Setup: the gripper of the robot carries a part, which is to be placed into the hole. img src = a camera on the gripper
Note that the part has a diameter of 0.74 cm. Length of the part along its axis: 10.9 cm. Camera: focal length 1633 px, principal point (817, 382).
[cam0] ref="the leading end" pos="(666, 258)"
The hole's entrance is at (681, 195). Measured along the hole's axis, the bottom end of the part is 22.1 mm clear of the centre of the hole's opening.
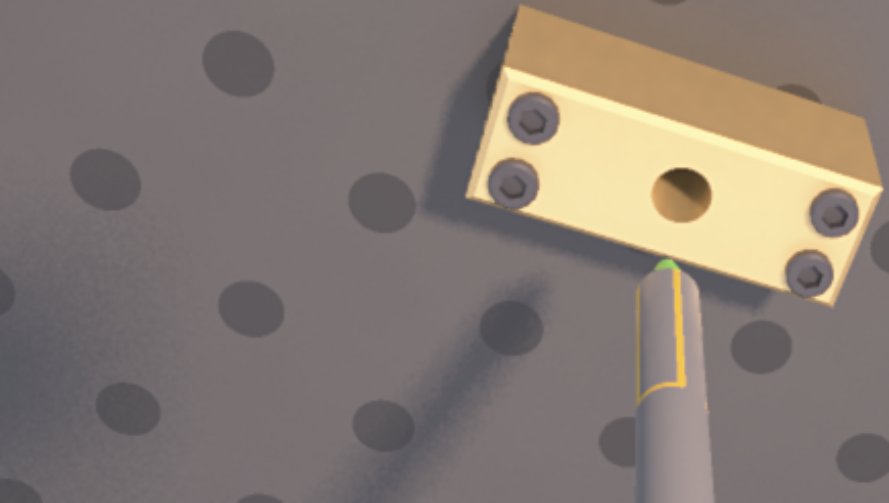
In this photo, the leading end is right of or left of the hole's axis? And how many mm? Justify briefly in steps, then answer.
Leading end at (666, 258), hole at (681, 195)
Gap along the axis ≈ 22.1 mm
Pushed straight in, it lands at (667, 185)
Its miss has a component of 14.7 px left
Scale that way ≈ 7.39 px/mm
Offset = 14.7 / 7.39 = 2.0 mm
Answer: left, 2.0 mm

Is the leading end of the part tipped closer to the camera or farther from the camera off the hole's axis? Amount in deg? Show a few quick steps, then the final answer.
Leading end at (666, 258)
50 mm back along its center line: (673, 467)
If it were straight, that would be at (664, 486)
The difference has a component of 18.9 px closer to the camera
At about 8.51 px/mm, that's 18.9 / 8.51 = 2.2 mm
Its tail end leans asin(2.2 / 50) = 3° that way, so its leading end points farther from the camera
Answer: farther, 3 deg

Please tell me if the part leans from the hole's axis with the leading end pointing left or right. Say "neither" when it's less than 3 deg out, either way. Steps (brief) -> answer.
Leading end at (666, 258)
50 mm back along its center line: (673, 467)
If it were straight, that would be at (664, 486)
The difference has a component of 9.2 px right
At about 10.3 px/mm, that's 9.2 / 10.3 = 0.9 mm
Its tail end leans asin(0.9 / 50) = 1° that way, so its leading end points left
Answer: neither

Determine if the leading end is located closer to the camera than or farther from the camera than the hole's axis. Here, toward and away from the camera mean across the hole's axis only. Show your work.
Leading end at (666, 258), hole at (681, 195)
Gap along the axis ≈ 22.1 mm
Pushed straight in, it lands at (667, 185)
Its miss has a component of 10.1 px closer to the camera
Scale that way ≈ 6.77 px/mm
Offset = 10.1 / 6.77 = 1.5 mm
Answer: closer
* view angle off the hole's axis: 24 deg
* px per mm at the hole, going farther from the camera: 6.7
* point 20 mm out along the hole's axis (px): (682, 261)
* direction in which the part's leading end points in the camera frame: [-0.09, -0.47, 0.88]
